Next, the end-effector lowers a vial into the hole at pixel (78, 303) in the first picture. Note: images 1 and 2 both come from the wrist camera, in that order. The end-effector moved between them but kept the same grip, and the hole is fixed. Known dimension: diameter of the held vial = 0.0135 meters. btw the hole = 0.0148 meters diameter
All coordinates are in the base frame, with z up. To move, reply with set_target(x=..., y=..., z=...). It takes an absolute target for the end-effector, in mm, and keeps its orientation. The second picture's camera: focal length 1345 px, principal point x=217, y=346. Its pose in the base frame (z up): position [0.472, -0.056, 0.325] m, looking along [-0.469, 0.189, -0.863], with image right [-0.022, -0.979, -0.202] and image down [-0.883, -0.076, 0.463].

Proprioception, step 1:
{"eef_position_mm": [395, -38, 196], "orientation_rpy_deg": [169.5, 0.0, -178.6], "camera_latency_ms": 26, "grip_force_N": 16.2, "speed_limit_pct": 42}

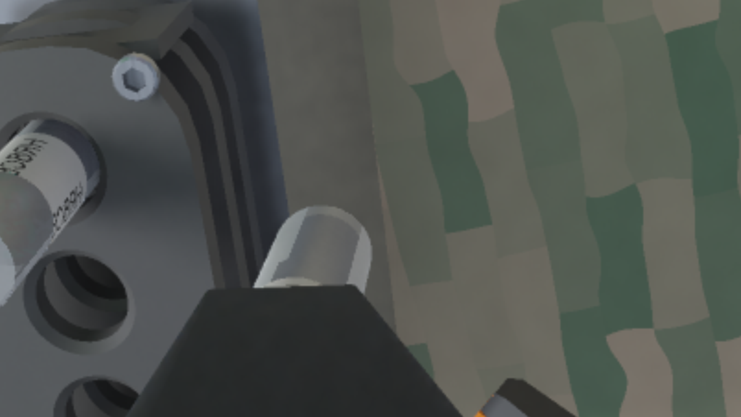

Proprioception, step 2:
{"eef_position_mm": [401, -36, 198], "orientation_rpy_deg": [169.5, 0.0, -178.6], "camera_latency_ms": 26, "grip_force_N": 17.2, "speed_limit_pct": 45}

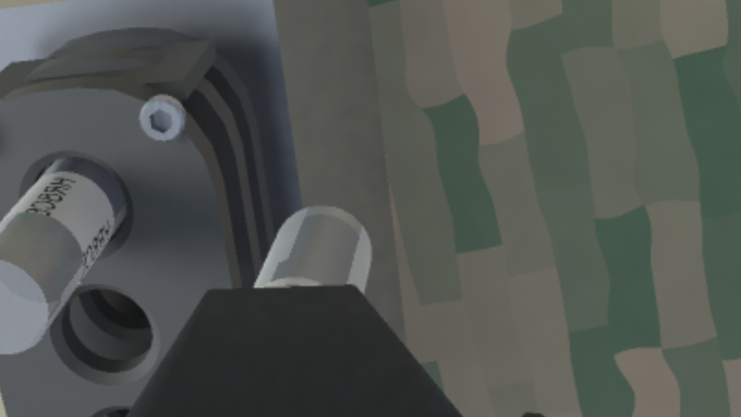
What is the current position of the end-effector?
[401, -36, 198]
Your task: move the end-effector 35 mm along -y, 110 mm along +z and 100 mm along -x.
set_target(x=301, y=-71, z=308)
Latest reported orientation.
[169.5, 0.0, -178.6]
